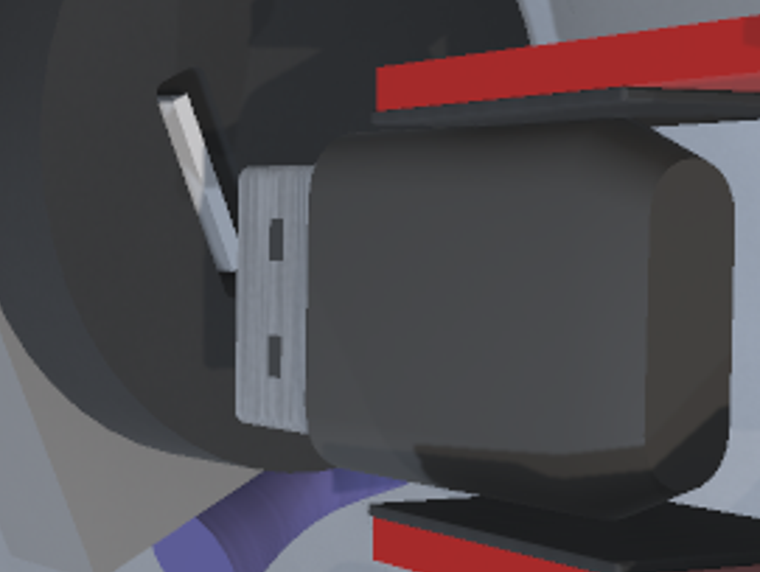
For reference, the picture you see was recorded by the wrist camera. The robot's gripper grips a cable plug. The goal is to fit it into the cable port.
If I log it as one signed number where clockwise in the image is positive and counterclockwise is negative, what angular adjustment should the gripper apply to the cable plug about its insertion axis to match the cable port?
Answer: -25°
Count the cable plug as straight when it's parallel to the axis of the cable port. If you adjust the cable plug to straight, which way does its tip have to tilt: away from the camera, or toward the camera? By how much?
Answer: Toward the camera, 2 degrees
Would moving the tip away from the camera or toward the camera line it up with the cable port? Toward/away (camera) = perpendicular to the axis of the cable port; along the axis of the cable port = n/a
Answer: away
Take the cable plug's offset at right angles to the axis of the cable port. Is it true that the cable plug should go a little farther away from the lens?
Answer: Yes
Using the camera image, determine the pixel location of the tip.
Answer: [263, 294]
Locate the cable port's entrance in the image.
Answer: [215, 183]
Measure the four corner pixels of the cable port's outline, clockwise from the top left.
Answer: [152, 87], [201, 61], [275, 275], [229, 303]
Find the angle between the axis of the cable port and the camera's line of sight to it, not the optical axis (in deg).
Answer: 40 degrees
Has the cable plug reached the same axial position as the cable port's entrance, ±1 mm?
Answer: no
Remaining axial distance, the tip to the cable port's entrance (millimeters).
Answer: 15 mm
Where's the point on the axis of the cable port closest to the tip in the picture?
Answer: [315, 180]
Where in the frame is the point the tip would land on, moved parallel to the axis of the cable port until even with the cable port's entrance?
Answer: [165, 289]
